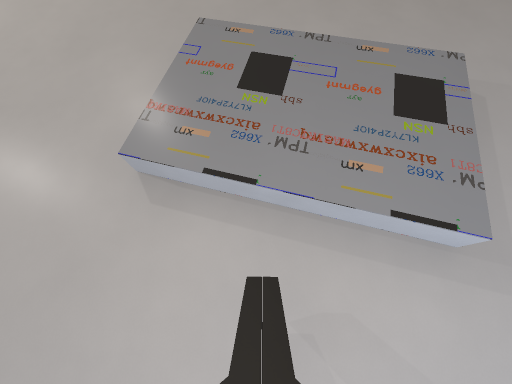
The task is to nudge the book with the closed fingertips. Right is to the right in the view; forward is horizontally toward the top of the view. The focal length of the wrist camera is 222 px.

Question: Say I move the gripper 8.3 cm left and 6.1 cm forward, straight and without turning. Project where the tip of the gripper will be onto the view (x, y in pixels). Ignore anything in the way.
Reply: (127, 181)

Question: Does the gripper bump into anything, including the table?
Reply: No

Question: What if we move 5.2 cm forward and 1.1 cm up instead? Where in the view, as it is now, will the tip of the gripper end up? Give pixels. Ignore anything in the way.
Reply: (261, 187)
